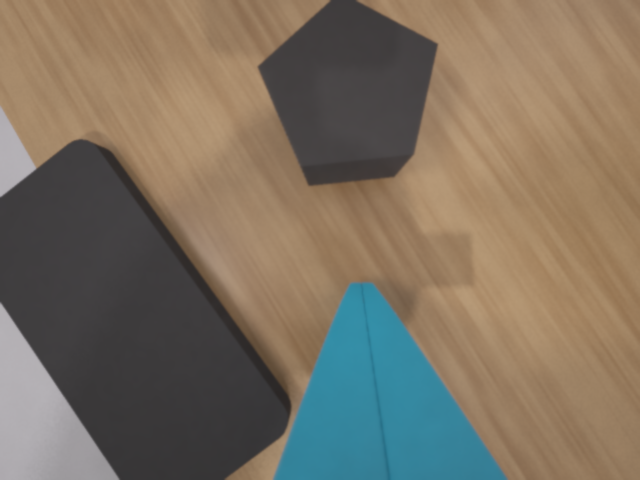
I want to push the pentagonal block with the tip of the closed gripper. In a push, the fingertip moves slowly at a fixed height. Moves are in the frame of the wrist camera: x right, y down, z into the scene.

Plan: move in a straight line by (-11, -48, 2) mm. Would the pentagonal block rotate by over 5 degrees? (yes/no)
yes

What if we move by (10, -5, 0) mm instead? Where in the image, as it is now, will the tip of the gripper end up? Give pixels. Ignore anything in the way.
(388, 274)

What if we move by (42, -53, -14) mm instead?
(498, 129)
